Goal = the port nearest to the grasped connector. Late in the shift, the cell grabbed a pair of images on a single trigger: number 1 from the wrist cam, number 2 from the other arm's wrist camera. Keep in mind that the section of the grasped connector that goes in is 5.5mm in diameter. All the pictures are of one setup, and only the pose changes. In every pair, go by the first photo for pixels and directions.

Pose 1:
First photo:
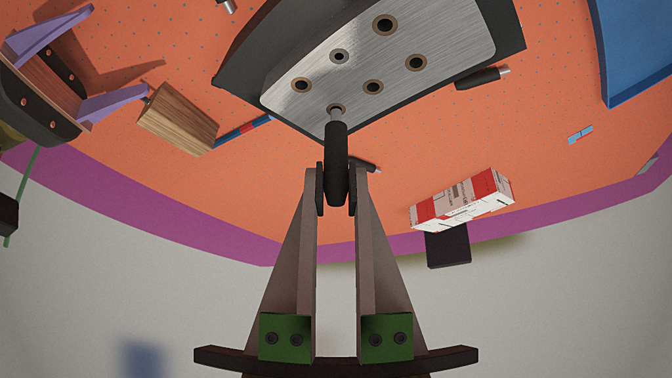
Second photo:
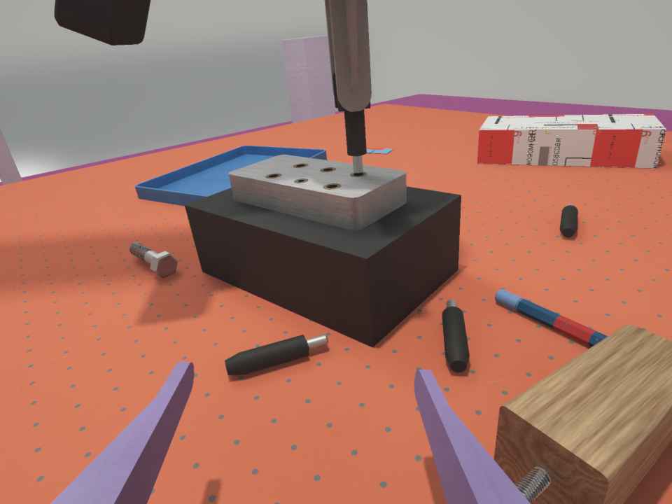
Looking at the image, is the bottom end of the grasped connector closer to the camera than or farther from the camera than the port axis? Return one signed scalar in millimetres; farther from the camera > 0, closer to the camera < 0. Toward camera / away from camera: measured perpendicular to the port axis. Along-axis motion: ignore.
0.0
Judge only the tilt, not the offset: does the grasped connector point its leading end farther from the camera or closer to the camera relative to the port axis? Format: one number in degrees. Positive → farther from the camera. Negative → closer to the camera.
0
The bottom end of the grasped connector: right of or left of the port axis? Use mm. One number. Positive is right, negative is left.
0.0
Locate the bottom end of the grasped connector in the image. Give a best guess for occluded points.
[336, 111]
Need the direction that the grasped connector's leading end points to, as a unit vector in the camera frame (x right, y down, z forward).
[0.00, -0.90, 0.44]
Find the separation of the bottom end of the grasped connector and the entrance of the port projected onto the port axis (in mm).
0.8

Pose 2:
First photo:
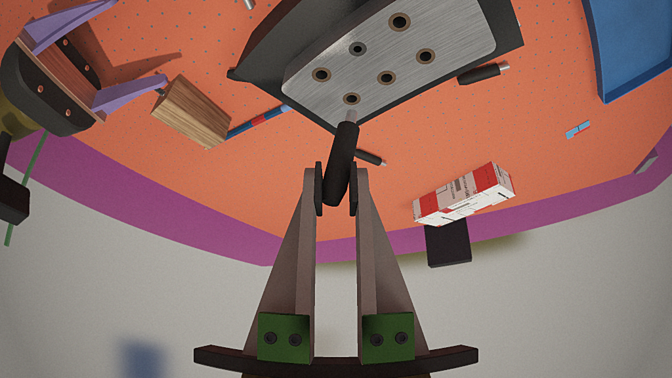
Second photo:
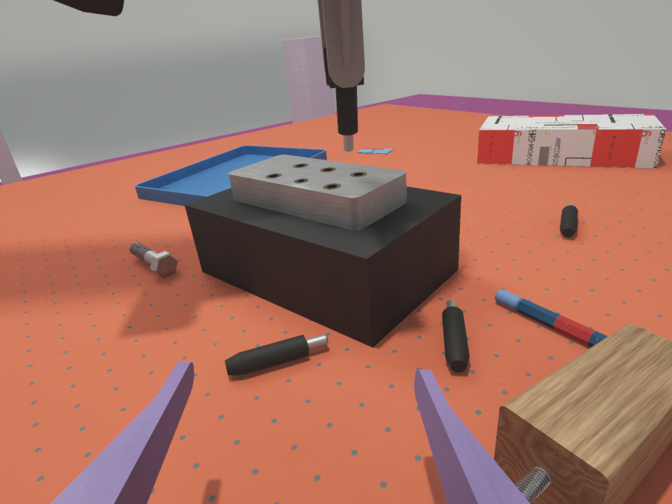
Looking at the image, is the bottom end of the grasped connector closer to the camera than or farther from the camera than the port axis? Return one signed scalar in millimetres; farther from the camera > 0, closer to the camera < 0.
-4.5
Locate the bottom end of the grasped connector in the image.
[352, 111]
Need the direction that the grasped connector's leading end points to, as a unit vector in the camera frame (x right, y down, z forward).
[0.21, -0.88, 0.42]
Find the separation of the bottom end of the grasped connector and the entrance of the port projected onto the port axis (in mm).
14.1
